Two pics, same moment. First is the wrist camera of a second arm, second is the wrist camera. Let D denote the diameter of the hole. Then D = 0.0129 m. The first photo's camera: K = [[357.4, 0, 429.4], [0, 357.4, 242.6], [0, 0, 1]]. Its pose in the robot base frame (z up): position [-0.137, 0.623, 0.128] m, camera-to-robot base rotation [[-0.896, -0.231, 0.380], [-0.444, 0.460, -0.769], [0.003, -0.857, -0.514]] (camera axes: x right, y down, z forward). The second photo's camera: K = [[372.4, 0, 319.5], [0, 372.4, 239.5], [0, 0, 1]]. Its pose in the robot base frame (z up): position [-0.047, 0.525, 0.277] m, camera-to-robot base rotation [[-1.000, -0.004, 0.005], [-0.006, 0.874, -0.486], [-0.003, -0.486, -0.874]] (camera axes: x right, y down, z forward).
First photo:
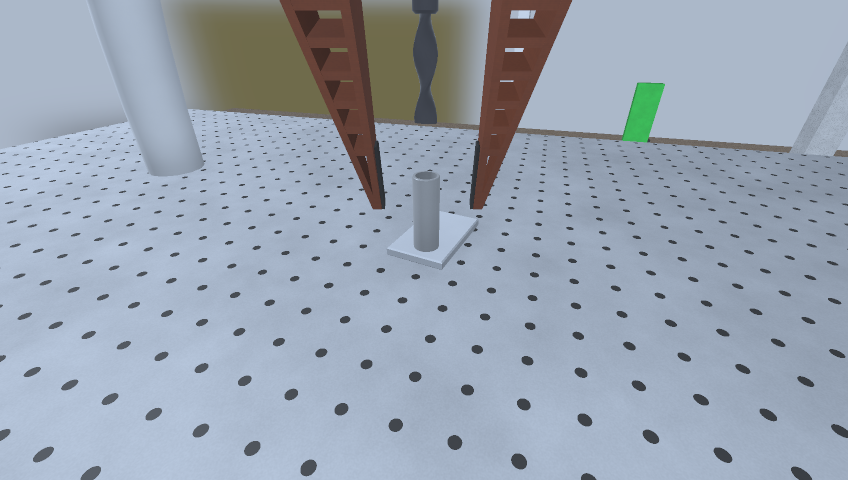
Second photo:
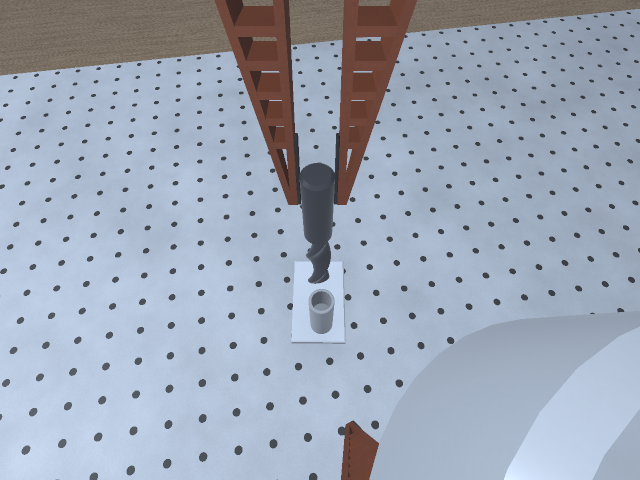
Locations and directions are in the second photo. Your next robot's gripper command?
Shift the gripped cutter 1.6 mm right and 2.7 mm towards the camera. Then push it straight in.
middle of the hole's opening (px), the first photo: (426, 175)
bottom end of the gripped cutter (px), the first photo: (425, 122)
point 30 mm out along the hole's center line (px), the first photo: (426, 122)
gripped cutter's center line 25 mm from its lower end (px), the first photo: (425, 72)
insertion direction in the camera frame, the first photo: [0.00, 0.86, 0.51]
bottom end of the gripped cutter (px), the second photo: (318, 278)
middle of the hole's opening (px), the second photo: (321, 300)
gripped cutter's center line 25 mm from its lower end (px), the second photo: (318, 259)
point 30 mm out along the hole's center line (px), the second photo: (321, 282)
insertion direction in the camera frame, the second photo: [0.00, 0.49, 0.87]
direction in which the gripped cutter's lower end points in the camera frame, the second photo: [0.00, 0.49, 0.87]
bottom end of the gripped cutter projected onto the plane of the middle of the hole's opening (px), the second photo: (318, 296)
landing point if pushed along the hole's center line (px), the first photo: (425, 173)
